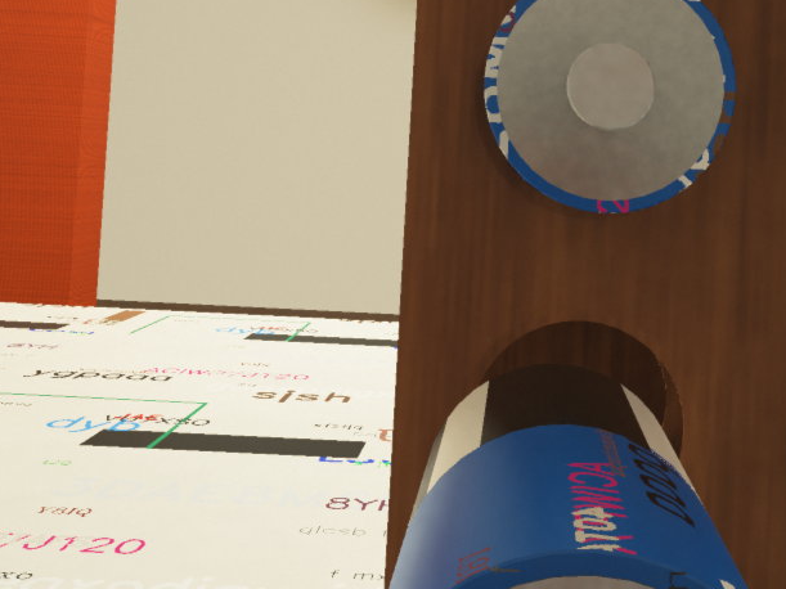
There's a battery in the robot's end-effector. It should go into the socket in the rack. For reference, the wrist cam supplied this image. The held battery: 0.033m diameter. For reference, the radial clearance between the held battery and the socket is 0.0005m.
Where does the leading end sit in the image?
[551, 491]
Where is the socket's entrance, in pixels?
[577, 430]
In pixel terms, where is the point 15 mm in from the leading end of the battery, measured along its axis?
[555, 535]
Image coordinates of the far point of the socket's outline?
[594, 537]
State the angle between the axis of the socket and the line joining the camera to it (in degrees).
16
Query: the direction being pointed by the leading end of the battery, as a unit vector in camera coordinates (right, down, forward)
[-0.01, 0.03, 1.00]
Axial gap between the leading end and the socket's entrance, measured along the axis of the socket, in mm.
26.7 mm
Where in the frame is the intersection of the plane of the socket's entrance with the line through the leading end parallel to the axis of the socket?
[545, 433]
